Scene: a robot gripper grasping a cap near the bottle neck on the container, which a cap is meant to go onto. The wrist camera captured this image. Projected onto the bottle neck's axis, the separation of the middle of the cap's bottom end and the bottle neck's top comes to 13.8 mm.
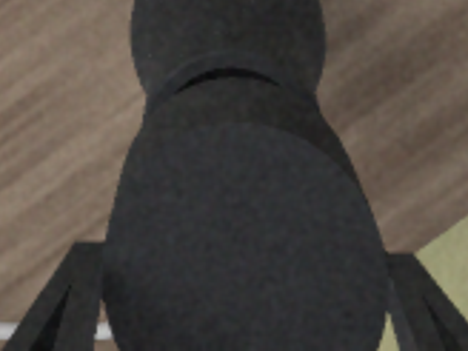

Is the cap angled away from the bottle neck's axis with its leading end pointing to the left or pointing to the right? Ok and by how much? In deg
0 degrees
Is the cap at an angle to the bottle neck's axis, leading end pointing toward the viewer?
No
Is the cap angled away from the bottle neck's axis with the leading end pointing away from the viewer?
Yes
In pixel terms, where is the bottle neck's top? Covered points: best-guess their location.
(233, 146)
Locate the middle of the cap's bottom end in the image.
(238, 206)
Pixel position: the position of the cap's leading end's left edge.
(117, 209)
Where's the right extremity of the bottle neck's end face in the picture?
(323, 144)
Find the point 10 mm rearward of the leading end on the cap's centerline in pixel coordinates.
(241, 243)
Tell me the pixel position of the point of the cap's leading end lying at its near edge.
(231, 77)
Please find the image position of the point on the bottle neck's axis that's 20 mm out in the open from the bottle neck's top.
(237, 225)
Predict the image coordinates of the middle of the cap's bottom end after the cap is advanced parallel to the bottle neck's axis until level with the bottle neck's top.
(235, 154)
